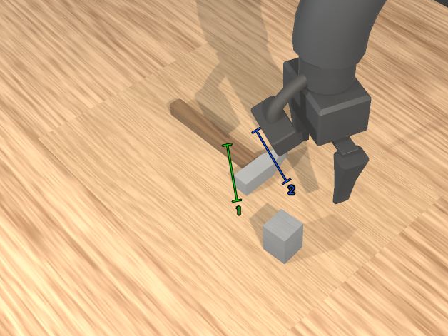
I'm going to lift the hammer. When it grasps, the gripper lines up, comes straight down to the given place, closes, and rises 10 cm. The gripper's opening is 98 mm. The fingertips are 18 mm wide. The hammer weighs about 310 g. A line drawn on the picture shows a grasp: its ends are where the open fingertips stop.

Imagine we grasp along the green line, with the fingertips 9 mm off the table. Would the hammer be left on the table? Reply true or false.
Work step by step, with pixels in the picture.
Open fingertips: (227, 144) and (237, 200)
Way in: a finger hits the hammer at (220, 141).
Answer: true
